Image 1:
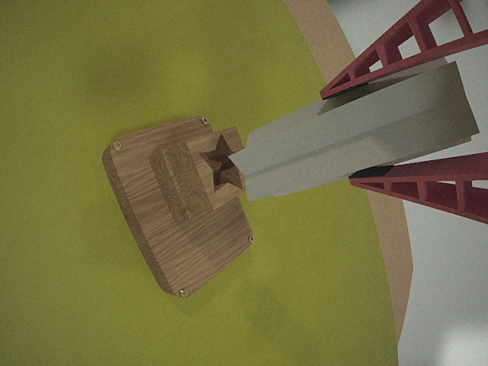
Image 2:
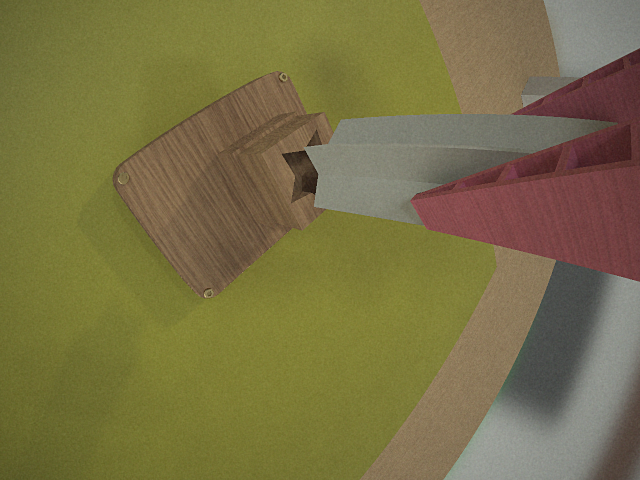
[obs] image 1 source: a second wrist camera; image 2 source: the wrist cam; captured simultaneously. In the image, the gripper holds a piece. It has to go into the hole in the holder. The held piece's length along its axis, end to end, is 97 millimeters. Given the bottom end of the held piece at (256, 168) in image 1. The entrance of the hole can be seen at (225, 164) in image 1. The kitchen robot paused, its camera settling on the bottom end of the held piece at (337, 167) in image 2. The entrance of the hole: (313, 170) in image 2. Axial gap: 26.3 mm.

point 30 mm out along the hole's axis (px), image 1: (264, 151)
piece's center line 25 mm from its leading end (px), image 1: (298, 153)
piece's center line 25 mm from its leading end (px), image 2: (390, 170)
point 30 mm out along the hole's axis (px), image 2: (360, 173)
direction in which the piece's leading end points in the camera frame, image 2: [-0.69, -0.18, 0.70]
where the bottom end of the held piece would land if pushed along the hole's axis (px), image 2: (297, 165)
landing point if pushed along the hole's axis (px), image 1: (222, 178)

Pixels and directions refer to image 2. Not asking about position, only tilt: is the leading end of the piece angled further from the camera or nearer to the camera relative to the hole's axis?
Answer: nearer

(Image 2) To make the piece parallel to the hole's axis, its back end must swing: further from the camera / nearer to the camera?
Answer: nearer

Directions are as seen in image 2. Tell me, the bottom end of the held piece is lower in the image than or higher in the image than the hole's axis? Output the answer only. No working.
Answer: higher

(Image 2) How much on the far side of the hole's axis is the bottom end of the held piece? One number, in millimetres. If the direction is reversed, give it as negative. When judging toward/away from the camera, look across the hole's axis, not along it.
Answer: -9

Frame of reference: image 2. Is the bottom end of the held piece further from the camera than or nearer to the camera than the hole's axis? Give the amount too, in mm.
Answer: 9 mm nearer

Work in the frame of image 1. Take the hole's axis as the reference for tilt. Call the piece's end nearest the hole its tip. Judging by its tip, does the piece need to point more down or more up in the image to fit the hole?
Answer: up

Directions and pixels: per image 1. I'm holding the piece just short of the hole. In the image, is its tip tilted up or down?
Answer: Down

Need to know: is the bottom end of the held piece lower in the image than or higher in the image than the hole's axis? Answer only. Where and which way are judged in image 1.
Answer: lower

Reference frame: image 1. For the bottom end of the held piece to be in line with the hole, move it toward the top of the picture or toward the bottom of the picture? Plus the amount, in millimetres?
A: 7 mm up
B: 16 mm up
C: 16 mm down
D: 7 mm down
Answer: A
